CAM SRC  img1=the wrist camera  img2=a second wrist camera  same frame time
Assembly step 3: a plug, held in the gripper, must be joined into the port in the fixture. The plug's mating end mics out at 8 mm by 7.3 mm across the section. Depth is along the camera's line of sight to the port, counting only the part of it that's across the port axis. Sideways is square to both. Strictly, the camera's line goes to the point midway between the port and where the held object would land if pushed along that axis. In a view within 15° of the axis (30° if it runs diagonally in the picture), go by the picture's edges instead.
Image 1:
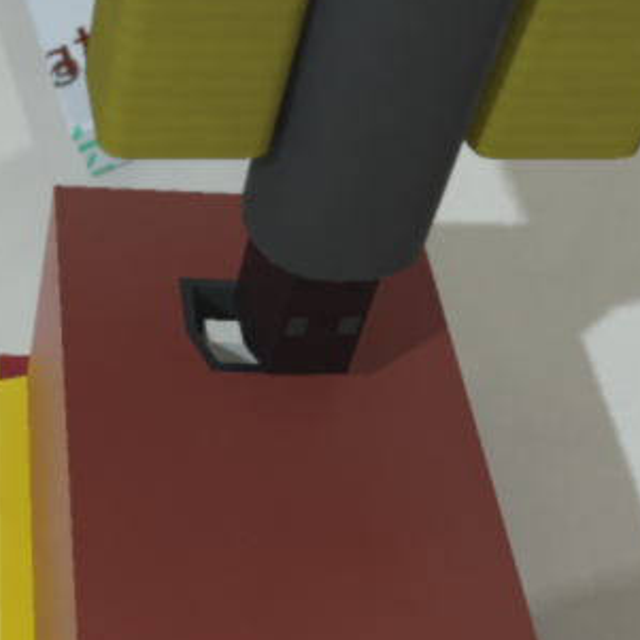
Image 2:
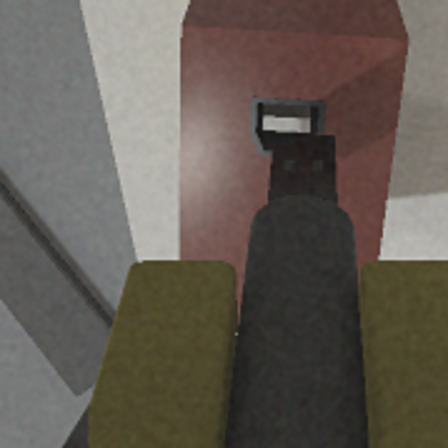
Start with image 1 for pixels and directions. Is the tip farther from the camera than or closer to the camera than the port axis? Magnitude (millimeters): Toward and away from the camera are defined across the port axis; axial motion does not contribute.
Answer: closer, 2 mm
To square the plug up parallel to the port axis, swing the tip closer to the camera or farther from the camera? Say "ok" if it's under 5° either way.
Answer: ok
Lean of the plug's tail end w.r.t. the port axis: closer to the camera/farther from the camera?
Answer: closer
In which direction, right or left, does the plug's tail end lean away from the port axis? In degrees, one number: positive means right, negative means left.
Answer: -1
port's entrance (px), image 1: [251, 325]
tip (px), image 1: [296, 337]
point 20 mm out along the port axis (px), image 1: [310, 125]
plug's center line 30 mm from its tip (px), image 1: [394, 14]
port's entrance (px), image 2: [286, 128]
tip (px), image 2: [304, 156]
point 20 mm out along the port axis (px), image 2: [283, 252]
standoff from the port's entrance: 2 mm
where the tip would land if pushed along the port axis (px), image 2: [304, 146]
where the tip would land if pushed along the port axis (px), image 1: [290, 355]
